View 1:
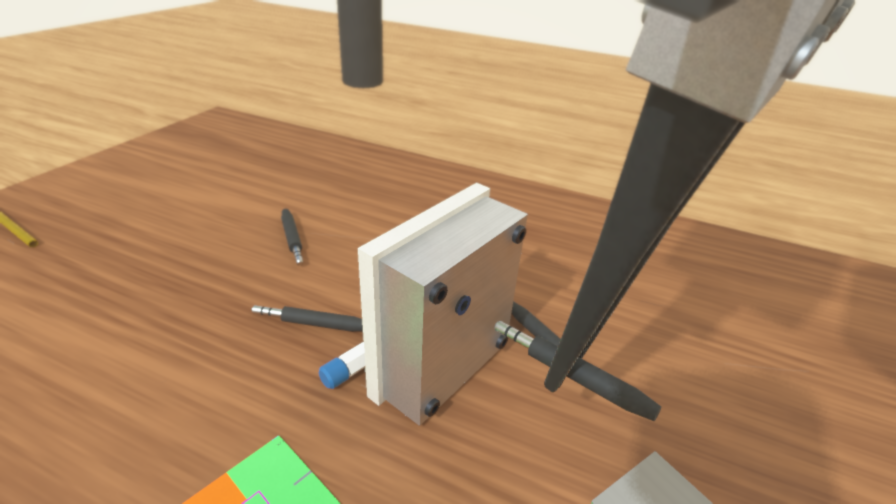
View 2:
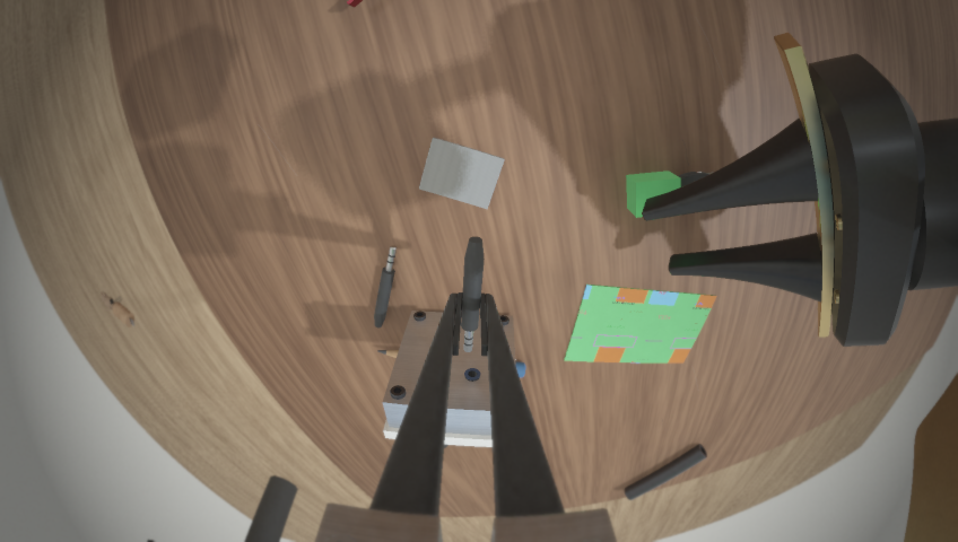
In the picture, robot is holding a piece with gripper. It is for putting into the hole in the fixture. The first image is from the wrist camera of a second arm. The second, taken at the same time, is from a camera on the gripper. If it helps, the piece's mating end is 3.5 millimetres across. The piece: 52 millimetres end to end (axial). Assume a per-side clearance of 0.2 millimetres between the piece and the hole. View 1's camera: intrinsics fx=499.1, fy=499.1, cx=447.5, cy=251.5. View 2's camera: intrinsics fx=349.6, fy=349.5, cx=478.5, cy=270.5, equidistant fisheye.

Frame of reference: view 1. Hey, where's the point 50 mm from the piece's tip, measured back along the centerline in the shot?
[650, 410]
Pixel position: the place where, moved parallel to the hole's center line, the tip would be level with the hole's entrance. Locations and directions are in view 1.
[467, 308]
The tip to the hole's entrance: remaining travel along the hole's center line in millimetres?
11.7 mm
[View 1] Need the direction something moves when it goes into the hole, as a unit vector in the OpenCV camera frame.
[-0.77, -0.40, 0.50]
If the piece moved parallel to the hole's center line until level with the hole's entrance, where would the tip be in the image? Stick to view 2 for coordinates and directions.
[467, 369]
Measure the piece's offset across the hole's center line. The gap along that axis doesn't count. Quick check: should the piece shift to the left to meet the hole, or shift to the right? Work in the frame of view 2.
It should shift to the right.
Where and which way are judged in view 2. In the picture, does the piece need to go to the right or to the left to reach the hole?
It needs to go to the right.
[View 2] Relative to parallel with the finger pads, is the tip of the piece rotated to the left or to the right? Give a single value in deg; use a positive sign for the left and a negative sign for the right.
2
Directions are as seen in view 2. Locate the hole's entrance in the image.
[472, 373]
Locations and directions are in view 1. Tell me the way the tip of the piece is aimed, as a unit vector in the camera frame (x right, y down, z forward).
[-0.74, -0.36, 0.57]
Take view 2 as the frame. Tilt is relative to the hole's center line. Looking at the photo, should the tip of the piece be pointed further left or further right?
It should be pointed further right.
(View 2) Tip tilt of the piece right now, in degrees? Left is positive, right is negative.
+2°
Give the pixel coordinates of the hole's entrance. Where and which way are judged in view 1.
[464, 305]
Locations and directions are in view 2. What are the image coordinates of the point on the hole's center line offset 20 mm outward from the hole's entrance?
[473, 339]
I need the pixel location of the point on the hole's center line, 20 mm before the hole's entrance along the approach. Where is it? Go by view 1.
[516, 335]
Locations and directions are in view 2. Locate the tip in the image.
[467, 350]
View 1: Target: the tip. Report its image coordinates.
[496, 325]
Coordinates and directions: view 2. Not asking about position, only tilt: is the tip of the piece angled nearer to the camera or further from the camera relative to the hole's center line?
further
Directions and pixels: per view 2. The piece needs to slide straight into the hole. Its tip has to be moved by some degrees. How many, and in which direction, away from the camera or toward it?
4 degrees, toward the camera.
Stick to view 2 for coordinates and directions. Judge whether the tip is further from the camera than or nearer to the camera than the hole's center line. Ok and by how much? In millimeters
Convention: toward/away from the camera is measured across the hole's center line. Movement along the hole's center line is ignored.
further, 2.6 mm
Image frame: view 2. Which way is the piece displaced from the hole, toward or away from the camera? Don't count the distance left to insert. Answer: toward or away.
away
